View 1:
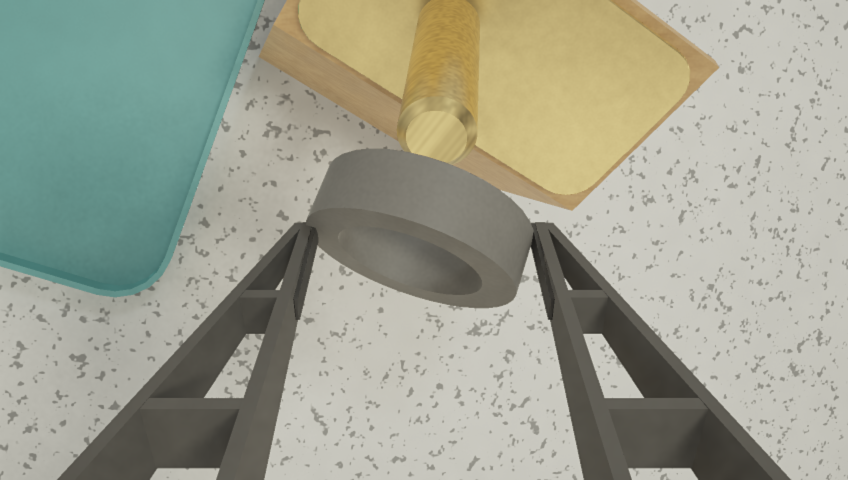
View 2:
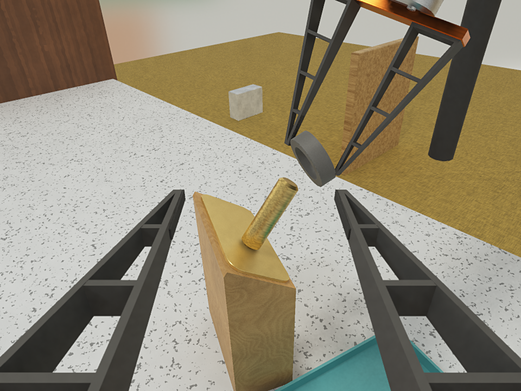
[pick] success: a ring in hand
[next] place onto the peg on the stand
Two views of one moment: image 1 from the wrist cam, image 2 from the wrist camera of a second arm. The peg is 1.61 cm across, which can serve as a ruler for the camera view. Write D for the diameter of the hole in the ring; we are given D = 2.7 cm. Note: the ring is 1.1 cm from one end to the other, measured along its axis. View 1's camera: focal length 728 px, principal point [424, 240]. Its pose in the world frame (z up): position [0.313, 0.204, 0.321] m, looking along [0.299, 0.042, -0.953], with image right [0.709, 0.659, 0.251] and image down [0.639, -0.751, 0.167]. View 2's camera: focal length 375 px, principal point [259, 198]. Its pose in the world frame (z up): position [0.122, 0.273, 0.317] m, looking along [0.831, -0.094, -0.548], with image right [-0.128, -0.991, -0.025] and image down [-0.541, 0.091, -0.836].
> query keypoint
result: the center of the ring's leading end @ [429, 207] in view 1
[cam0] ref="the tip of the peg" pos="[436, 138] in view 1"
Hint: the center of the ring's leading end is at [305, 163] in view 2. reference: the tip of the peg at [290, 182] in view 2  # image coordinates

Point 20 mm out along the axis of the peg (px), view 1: [429, 197]
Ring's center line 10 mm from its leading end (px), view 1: [412, 255]
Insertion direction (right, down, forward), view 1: [0.07, -0.62, 0.78]
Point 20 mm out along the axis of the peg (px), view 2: [305, 158]
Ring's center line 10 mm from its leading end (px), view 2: [317, 155]
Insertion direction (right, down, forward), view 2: [-0.51, 0.81, 0.31]
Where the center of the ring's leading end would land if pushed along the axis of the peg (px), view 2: [293, 182]
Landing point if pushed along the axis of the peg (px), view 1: [434, 160]
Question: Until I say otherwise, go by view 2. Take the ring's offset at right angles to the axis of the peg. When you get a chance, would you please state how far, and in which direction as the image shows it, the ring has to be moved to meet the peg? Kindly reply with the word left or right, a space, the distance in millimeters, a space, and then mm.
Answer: left 2 mm
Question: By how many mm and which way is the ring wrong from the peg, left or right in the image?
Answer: 2 mm right
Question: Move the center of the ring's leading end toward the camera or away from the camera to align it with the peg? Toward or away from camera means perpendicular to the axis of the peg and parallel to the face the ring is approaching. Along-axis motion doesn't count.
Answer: Toward
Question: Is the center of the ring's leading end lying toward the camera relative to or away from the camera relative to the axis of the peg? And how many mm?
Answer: Away, 5 mm
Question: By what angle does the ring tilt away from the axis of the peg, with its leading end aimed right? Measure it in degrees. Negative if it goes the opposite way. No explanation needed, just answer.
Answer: -24
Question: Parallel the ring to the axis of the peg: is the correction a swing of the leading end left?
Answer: No
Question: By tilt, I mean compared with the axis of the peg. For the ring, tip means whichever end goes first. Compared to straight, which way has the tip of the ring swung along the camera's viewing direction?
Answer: Toward the camera
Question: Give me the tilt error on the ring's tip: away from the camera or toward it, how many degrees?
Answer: Toward the camera, 23°
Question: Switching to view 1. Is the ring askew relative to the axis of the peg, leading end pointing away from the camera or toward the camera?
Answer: Toward
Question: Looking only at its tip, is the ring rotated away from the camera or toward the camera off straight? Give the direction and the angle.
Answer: Toward the camera, 30°
